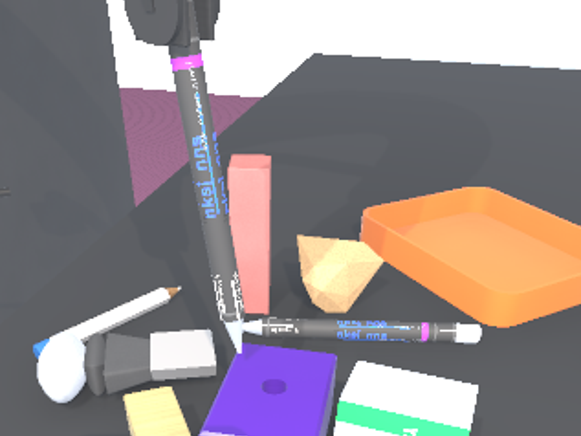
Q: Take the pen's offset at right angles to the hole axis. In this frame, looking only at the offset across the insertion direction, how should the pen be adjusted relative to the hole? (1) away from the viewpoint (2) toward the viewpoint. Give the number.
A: 2
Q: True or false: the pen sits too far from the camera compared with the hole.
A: True
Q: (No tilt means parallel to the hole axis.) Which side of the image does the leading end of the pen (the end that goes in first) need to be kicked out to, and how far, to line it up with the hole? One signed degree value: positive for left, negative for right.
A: 8°
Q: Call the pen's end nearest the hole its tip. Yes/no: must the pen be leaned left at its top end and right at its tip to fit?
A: no
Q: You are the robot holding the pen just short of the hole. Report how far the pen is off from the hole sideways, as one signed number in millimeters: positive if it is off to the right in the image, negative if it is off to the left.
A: -13.5 mm
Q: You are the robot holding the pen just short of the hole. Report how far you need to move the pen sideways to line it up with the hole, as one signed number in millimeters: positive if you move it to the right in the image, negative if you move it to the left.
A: +13.5 mm
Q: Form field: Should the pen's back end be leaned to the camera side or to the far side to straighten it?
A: The back end should be leaned 5° to the camera side.
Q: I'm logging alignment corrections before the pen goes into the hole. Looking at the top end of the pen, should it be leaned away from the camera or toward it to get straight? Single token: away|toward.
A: toward
